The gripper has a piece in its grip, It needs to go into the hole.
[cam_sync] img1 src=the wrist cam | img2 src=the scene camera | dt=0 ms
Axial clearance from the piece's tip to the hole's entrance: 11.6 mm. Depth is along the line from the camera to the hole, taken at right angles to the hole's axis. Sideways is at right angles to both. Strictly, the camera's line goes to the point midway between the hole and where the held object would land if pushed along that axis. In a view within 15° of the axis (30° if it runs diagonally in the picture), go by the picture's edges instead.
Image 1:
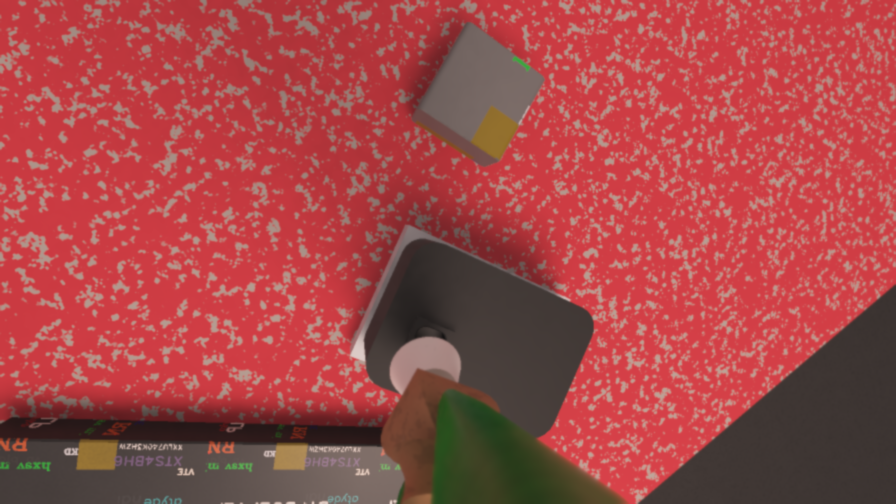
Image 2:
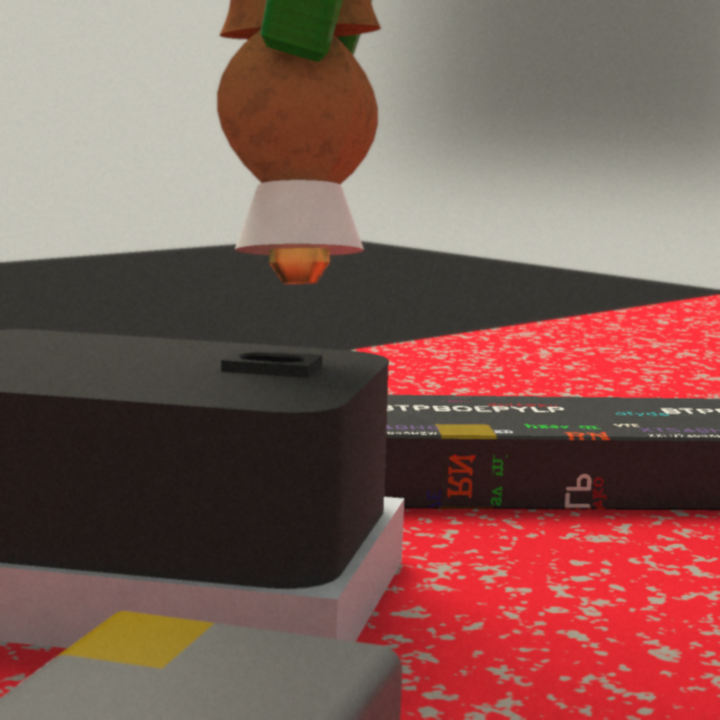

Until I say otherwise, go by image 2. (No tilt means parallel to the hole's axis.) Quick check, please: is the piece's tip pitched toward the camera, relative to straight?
Yes
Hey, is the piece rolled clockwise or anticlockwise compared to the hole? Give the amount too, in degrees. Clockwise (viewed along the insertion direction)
Clockwise, 1.6 degrees
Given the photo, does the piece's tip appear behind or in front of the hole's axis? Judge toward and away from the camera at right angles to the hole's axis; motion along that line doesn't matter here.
Behind
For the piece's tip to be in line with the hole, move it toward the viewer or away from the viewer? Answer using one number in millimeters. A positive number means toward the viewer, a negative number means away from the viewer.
3.2
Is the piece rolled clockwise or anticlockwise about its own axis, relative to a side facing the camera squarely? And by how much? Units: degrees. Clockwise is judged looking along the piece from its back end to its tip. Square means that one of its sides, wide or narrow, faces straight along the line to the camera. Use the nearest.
Clockwise, 14.9 degrees
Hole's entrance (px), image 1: (430, 339)
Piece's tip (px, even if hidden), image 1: (423, 359)
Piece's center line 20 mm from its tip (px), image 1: (434, 401)
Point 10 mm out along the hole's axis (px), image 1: (436, 348)
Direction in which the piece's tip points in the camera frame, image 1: [-0.21, -0.29, 0.94]
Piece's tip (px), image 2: (299, 283)
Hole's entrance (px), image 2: (272, 357)
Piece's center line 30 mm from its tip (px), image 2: (299, 96)
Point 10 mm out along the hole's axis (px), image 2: (273, 295)
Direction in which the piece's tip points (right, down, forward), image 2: [0.00, 1.00, -0.03]
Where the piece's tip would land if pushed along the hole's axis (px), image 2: (297, 354)
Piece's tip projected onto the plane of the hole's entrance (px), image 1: (417, 347)
